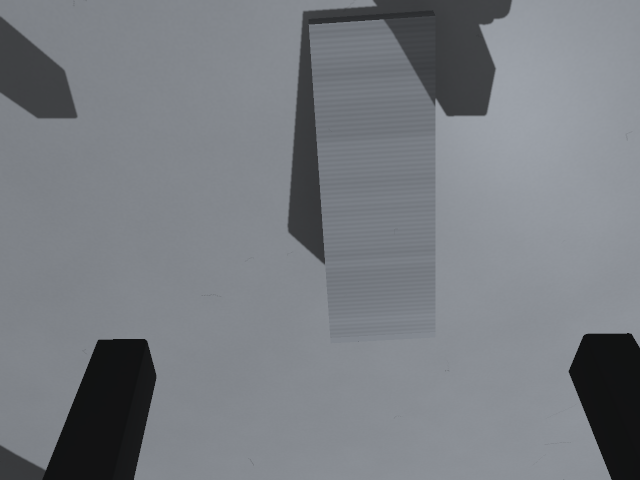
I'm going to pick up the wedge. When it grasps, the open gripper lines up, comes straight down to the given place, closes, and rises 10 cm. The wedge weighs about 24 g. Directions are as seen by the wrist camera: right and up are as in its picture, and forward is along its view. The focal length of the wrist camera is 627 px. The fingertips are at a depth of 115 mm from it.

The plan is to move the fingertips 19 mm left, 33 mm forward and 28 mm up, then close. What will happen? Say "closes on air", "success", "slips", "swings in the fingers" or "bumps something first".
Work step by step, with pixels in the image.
Open fingertips: [107, 211] and [437, 209]
Their height above the table: 8 mm
Way in: clear.
The fingers overlap it by 13 mm from their tips.
Width at the pads: 25 mm
Once gripped, the pads press on it head-on.
Weight: about 24 g
Center of mass: [375, 212], 0 mm horizontally from the middle of where it's gripped
The pads can hold that.
Answer: success

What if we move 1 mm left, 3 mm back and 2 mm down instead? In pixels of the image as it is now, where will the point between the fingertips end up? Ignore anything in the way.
[358, 370]

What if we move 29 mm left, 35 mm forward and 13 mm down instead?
[234, 381]
